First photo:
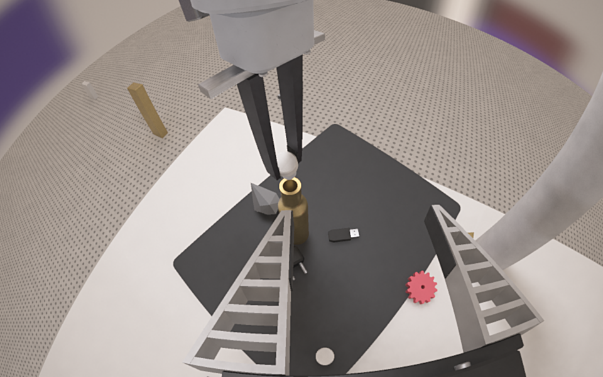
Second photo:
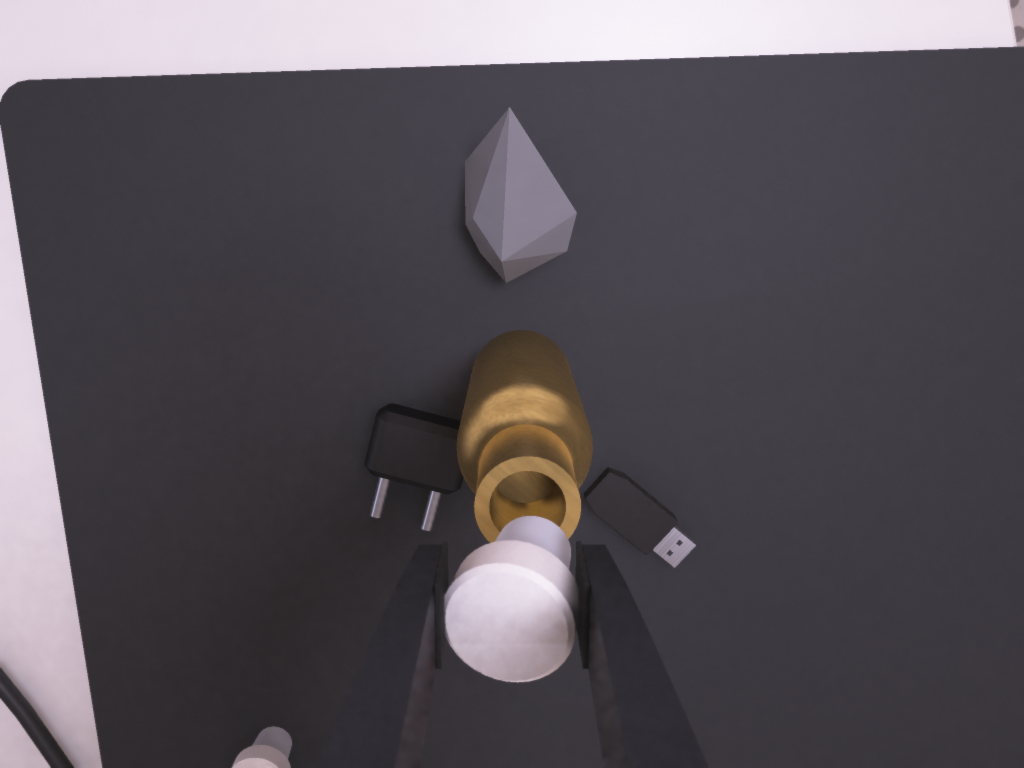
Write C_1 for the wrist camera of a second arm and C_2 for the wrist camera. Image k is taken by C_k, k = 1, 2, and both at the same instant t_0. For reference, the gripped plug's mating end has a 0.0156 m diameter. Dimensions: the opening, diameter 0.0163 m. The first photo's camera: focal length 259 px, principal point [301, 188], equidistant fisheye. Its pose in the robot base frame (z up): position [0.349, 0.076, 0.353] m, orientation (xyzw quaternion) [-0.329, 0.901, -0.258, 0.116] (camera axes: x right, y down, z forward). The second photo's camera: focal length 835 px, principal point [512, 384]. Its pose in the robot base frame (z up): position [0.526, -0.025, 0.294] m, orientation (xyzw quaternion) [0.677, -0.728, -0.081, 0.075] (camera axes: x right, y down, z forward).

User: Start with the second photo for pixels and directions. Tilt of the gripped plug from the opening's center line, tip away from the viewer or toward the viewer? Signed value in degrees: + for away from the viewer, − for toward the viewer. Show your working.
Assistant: Tip at [533, 549]
20 mm back along its center line: [512, 609]
If it were straight, that would be at [537, 600]
The difference has a component of 9.4 px away from the viewer
At about 5.62 px/mm, that's 9.4 / 5.62 = 1.7 mm
Its rear end leans asin(1.7 / 20) = 5° that way, so its tip points toward the viewer
=> -5
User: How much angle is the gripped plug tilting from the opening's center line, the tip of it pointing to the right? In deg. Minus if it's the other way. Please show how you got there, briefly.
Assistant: Tip at [533, 549]
20 mm back along its center line: [512, 609]
If it were straight, that would be at [537, 600]
The difference has a component of 25.3 px to the left
At about 6.12 px/mm, that's 25.3 / 6.12 = 4.1 mm
Its rear end leans asin(4.1 / 20) = 12° that way, so its tip points to the right
=> 12
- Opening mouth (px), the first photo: [290, 185]
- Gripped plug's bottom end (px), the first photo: [289, 173]
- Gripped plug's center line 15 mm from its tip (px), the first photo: [286, 166]
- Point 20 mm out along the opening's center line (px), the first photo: [288, 174]
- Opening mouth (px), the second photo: [527, 507]
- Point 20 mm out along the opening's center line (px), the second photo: [529, 546]
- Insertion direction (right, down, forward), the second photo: [0.00, -0.22, 0.98]
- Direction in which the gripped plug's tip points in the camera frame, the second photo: [0.20, -0.31, 0.93]
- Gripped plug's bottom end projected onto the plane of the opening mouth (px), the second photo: [531, 508]
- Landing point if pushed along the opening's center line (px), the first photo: [290, 185]
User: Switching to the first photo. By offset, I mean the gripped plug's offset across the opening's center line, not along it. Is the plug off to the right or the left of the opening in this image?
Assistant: The right
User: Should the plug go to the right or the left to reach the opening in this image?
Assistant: The left
